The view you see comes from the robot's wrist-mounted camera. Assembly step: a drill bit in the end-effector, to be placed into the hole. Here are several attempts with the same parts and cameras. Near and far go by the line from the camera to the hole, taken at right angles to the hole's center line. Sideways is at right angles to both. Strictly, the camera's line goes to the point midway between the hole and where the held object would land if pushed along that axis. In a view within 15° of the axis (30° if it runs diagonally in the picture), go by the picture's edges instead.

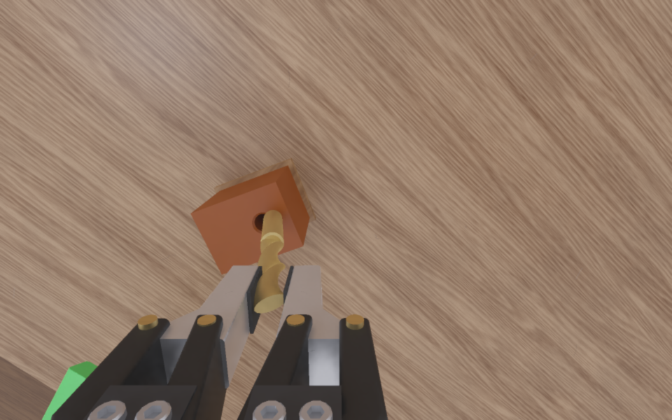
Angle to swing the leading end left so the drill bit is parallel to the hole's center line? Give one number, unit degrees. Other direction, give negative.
-6
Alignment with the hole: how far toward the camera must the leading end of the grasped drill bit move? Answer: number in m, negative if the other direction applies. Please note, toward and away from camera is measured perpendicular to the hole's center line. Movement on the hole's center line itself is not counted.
-0.0061
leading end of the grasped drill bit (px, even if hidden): (273, 218)
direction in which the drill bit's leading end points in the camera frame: [-0.16, -0.22, 0.96]

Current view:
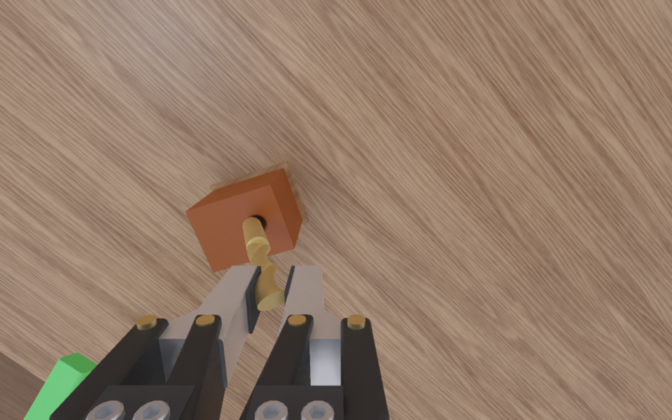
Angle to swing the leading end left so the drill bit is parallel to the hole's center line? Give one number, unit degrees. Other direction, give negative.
-16
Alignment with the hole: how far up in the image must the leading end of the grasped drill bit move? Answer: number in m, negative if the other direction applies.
-0.0019
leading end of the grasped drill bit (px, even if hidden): (251, 225)
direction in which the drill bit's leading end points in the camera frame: [-0.28, -0.18, 0.94]

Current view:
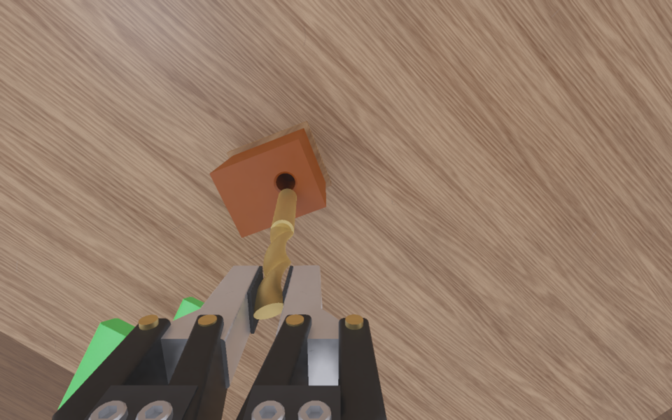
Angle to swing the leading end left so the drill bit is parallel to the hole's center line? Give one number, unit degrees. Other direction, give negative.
-3
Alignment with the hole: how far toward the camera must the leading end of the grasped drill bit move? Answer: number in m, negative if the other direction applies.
0.0073
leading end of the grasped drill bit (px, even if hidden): (287, 196)
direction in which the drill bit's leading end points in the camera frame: [-0.07, -0.36, 0.93]

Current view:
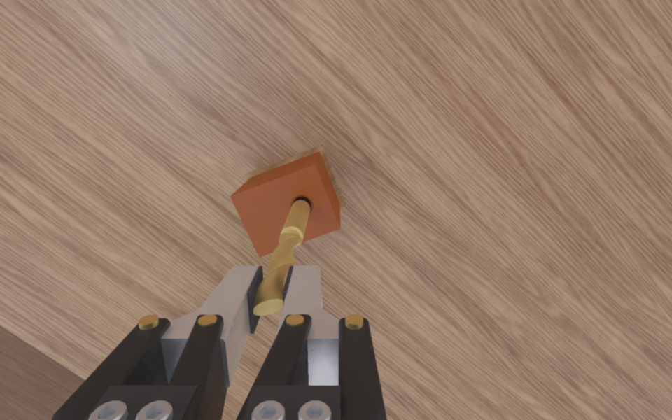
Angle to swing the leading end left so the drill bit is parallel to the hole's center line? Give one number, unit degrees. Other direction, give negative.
0
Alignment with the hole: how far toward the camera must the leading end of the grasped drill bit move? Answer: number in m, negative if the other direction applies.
0.0000
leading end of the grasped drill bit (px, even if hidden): (301, 208)
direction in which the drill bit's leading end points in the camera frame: [0.00, -0.29, 0.96]

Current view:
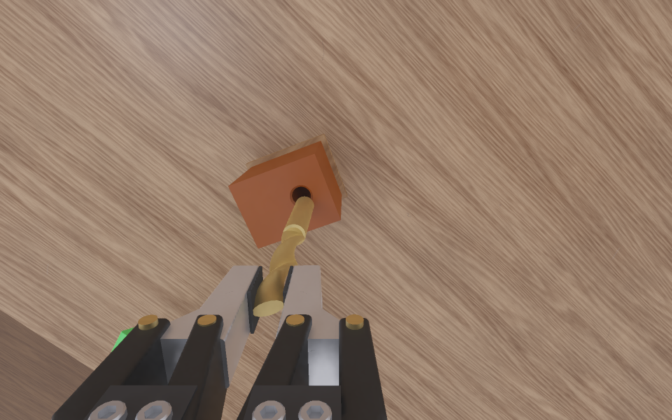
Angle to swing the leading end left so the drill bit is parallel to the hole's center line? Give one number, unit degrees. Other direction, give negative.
0
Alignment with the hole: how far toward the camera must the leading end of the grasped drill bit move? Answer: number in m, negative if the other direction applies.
0.0034
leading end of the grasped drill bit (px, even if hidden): (304, 204)
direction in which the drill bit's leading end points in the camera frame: [0.03, -0.31, 0.95]

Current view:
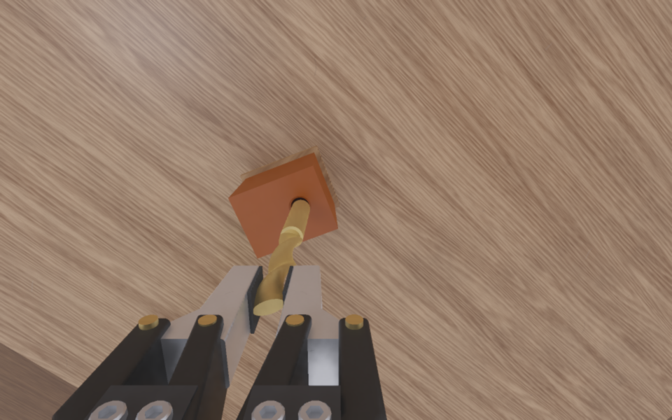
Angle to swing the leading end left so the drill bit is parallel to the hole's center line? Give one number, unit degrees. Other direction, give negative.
3
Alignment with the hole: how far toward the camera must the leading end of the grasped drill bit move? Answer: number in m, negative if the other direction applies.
-0.0015
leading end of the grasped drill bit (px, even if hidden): (301, 208)
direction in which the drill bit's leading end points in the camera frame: [0.00, -0.29, 0.96]

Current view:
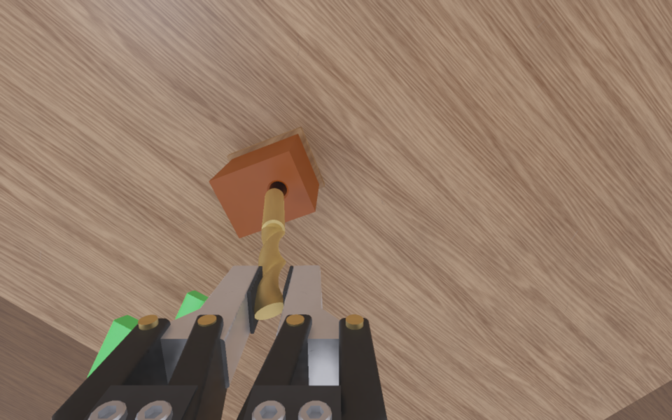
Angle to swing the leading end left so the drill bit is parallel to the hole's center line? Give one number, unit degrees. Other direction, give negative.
-7
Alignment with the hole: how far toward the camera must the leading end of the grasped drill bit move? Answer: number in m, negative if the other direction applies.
-0.0031
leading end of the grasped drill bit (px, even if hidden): (274, 196)
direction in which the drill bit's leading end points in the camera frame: [-0.14, -0.37, 0.92]
